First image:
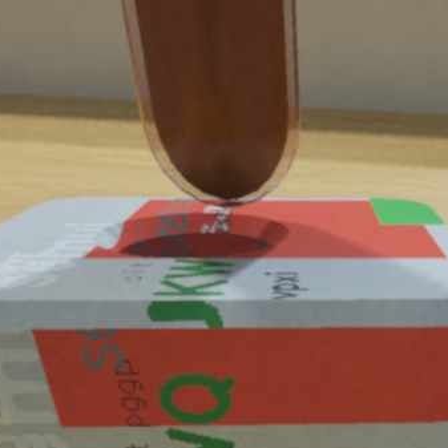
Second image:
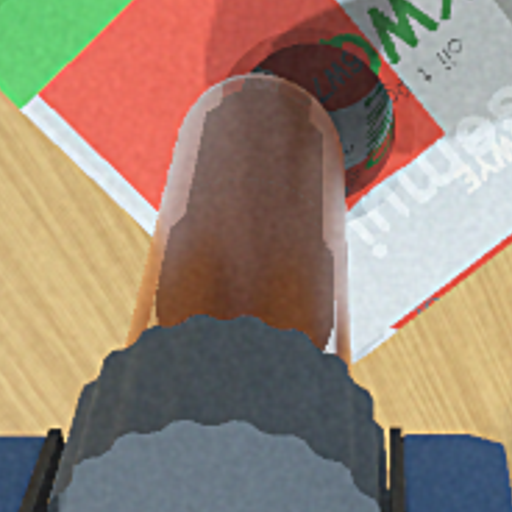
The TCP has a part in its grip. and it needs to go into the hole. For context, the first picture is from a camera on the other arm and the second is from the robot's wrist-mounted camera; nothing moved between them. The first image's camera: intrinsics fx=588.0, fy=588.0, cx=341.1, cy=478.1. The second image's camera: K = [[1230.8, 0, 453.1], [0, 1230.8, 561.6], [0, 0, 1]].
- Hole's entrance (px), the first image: [194, 232]
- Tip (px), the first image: [231, 205]
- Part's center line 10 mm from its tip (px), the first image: [220, 99]
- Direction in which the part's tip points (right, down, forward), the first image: [0.00, 0.81, 0.59]
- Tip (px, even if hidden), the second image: [263, 133]
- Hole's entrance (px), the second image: [315, 132]
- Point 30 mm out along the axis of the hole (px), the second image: [306, 256]
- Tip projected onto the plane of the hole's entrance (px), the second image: [264, 126]
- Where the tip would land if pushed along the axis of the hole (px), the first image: [233, 225]
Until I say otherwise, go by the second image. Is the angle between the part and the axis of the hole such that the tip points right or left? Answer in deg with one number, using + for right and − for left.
-1
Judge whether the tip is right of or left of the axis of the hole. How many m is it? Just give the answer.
0.0053 m left
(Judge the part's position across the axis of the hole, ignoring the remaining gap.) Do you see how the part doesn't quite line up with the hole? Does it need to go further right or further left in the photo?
It needs to go further right.
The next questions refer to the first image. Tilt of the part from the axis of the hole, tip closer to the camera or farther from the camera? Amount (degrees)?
1° farther
